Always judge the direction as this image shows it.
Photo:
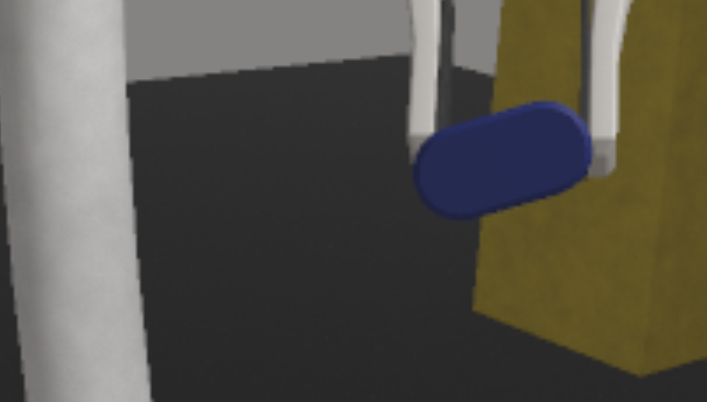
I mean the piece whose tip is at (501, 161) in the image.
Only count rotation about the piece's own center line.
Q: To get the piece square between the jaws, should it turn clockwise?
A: Yes
